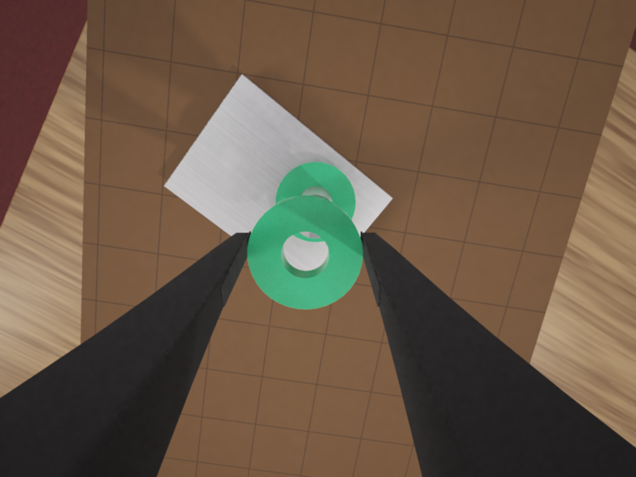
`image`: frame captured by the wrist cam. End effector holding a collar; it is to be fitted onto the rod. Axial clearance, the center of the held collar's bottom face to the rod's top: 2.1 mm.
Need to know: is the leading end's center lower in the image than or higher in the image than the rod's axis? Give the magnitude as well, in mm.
12.2 mm lower
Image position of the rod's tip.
(314, 216)
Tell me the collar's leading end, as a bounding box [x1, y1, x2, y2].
[252, 195, 359, 299]
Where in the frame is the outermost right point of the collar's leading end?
(359, 249)
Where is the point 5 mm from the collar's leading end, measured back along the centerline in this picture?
(305, 252)
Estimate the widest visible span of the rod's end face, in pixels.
44
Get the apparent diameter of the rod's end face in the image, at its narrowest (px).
43
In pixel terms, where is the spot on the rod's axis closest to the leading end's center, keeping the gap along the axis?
(314, 217)
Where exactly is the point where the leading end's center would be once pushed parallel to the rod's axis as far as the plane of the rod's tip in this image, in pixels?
(306, 247)
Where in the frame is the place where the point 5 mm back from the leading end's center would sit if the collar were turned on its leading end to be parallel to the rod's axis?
(305, 252)
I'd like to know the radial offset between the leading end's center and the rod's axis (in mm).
12.7
